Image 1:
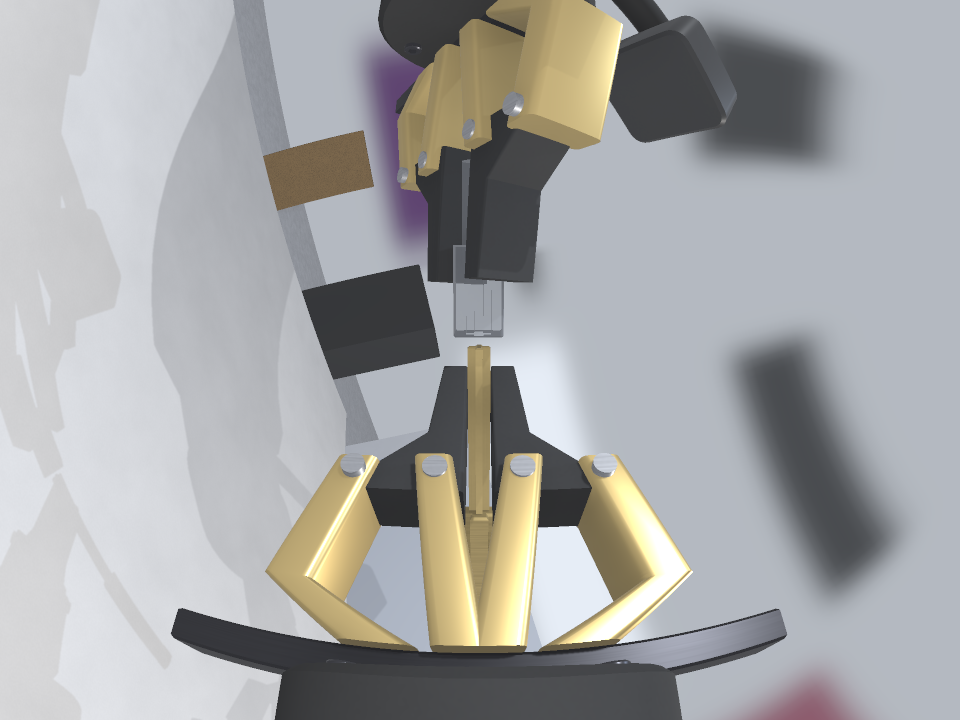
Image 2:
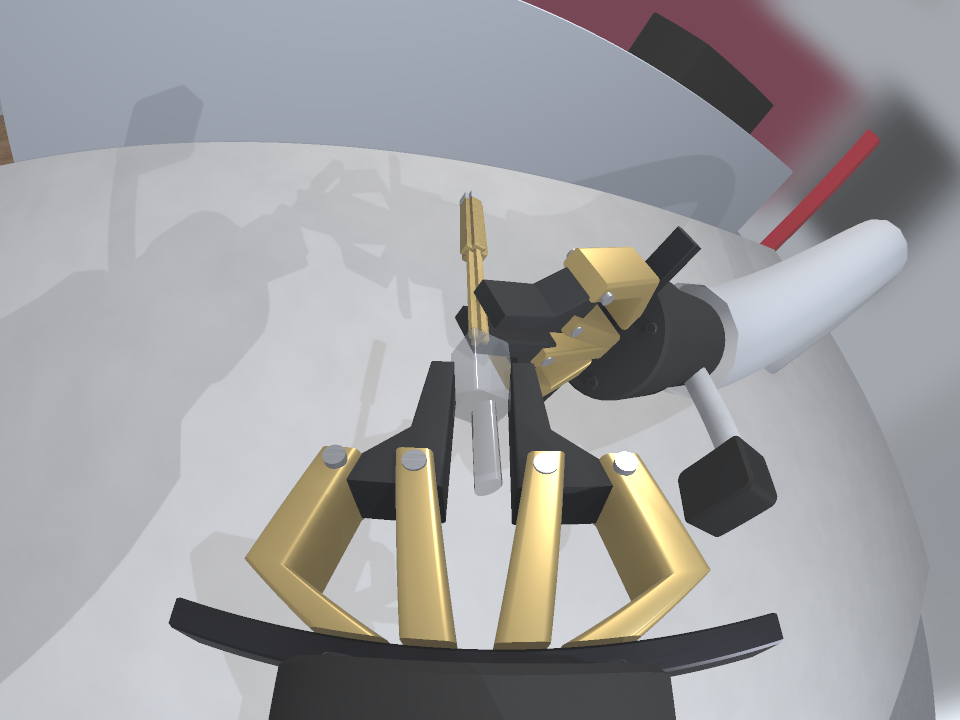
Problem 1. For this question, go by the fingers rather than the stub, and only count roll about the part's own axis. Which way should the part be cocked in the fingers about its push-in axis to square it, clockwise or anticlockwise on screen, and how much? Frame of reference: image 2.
anticlockwise, 31.5°

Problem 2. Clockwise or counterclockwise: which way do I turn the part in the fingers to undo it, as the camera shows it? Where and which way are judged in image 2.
counterclockwise
